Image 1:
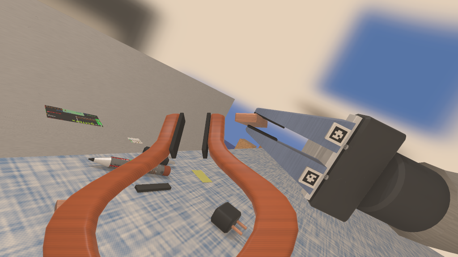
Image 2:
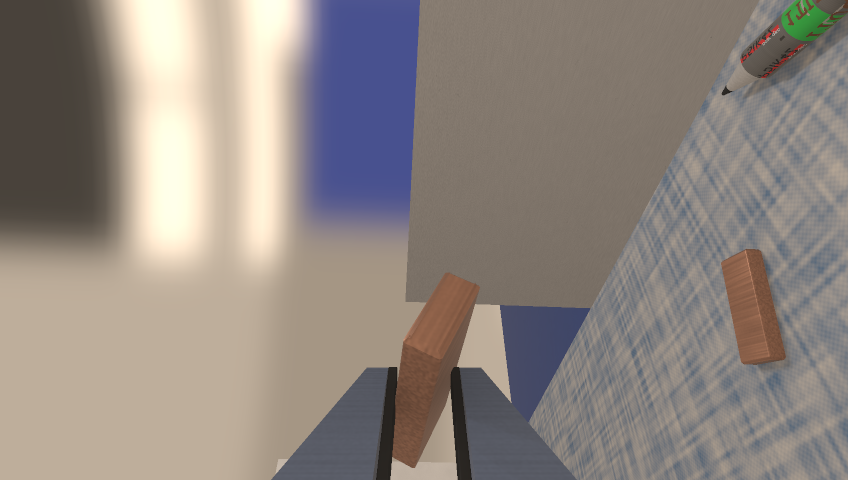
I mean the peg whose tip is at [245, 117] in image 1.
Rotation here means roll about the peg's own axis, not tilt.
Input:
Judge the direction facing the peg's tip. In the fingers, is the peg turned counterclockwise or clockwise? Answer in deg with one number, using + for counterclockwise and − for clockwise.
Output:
25.7
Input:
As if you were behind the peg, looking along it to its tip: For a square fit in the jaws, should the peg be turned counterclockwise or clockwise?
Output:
Counterclockwise
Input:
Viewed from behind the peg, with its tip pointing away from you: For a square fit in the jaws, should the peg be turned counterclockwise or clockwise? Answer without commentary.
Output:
Counterclockwise
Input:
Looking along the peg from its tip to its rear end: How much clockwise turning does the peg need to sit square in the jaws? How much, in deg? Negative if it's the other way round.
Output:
25.7
